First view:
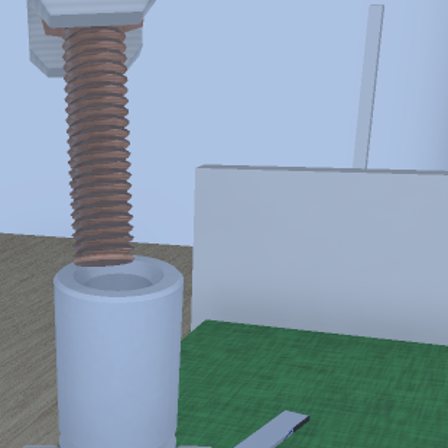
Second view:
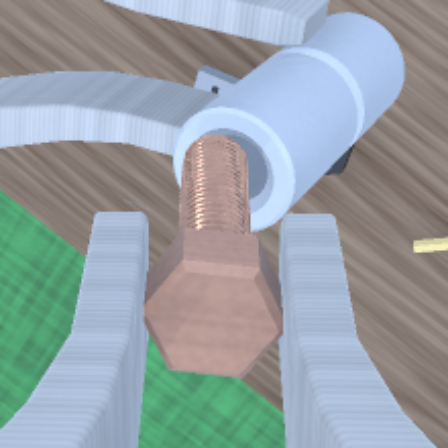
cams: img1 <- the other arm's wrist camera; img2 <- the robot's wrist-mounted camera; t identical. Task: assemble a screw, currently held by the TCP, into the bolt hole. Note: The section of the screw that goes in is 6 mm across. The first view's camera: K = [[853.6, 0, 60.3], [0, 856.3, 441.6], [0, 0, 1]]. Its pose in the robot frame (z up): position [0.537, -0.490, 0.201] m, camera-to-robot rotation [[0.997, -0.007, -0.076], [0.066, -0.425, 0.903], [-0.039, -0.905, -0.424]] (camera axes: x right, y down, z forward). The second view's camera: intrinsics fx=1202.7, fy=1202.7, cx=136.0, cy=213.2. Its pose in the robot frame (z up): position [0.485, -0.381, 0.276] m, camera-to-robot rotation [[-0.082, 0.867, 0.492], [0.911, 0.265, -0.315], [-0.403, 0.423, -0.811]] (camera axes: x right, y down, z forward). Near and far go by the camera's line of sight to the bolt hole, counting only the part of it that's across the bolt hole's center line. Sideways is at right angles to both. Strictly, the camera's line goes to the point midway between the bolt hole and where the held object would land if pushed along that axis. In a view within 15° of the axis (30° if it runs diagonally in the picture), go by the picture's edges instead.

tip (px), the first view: x=103, y=263
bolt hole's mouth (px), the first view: x=118, y=274
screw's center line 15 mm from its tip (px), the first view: x=96, y=99
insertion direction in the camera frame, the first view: [0.03, 0.86, 0.51]
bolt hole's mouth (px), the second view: x=230, y=172
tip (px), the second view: x=214, y=162
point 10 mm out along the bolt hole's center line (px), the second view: x=179, y=216
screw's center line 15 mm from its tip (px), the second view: x=214, y=240
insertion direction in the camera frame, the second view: [0.49, -0.41, 0.77]
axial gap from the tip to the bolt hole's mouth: 1.5 mm
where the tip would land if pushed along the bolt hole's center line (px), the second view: x=222, y=156
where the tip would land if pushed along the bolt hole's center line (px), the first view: x=104, y=278
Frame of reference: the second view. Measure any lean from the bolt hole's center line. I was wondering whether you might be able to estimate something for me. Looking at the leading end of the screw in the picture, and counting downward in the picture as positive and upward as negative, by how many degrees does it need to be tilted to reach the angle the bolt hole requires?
+19°
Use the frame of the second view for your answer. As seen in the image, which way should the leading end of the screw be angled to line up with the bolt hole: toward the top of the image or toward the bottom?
bottom
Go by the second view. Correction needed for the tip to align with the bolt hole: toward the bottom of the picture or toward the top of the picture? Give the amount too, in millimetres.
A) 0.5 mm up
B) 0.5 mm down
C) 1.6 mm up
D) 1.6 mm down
D
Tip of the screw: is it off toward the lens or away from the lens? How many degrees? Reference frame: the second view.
Away from the lens, 18°
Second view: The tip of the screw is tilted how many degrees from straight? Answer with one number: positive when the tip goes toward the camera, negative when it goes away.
-18°
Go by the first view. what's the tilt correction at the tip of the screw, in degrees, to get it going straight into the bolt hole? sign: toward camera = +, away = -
-26°
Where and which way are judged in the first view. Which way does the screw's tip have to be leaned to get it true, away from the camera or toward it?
Away
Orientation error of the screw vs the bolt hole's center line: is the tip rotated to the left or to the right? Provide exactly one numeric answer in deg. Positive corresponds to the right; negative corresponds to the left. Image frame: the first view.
3
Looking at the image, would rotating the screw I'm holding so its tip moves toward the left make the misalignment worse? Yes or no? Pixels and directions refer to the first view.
No
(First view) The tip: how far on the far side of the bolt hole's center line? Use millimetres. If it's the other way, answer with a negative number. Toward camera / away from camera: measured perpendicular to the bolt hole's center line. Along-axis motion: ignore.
-1.0
